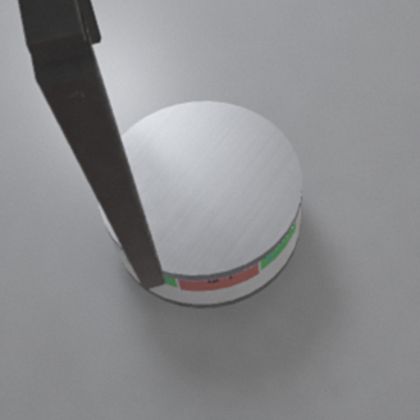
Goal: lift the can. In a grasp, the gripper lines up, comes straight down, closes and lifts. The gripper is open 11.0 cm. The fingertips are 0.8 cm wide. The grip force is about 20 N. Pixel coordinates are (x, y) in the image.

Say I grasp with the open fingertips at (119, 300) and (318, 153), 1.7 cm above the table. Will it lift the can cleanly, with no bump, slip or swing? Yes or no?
Yes
